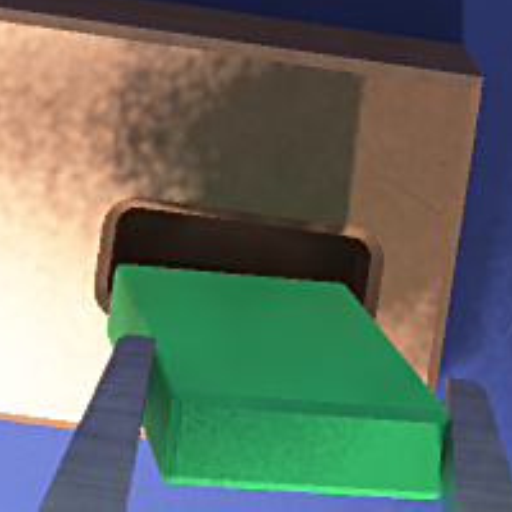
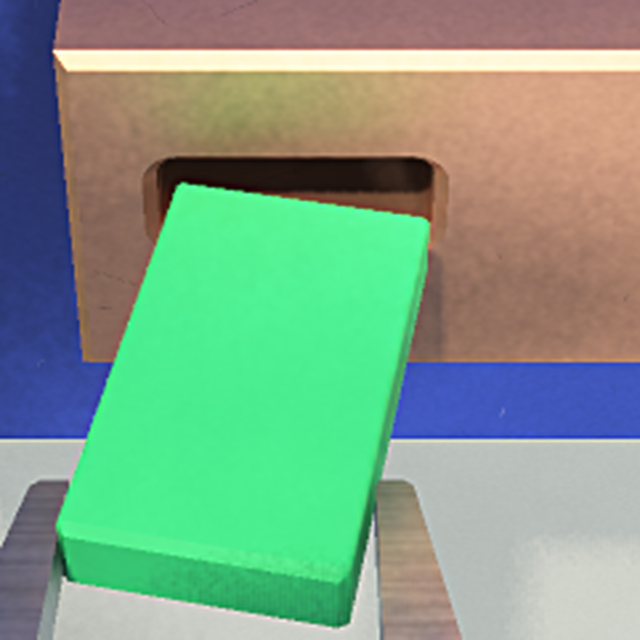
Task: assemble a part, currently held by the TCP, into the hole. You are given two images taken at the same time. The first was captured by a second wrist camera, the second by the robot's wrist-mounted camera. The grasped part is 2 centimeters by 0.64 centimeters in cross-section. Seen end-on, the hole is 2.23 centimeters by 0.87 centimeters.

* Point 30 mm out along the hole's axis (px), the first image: [230, 377]
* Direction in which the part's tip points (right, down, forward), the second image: [0.20, -0.59, 0.78]
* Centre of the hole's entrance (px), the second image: [295, 205]
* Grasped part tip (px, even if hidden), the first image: [226, 308]
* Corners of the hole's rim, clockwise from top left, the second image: [154, 166], [436, 166], [432, 243], [159, 243]
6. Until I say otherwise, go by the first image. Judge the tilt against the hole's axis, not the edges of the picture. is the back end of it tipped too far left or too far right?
right
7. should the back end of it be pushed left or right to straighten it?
left
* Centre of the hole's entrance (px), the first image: [239, 274]
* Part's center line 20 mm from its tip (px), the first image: [272, 384]
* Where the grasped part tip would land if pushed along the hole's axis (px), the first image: [228, 296]
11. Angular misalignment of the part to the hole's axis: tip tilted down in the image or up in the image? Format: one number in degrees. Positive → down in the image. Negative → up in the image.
-2
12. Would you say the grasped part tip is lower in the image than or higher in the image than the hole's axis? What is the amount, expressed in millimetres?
2 mm lower
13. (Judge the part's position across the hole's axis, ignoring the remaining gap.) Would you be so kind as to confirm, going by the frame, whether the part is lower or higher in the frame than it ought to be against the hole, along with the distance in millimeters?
Lower, 2 mm
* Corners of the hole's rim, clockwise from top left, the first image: [117, 206], [374, 242], [359, 341], [102, 306]
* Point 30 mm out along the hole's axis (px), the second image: [293, 510]
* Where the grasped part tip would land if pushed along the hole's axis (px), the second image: [303, 187]
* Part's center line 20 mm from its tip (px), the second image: [247, 419]
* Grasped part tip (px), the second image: [303, 223]
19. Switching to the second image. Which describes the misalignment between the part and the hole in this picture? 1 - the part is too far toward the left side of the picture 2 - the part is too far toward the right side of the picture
2
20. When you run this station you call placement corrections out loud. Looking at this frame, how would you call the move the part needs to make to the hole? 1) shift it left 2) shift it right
1
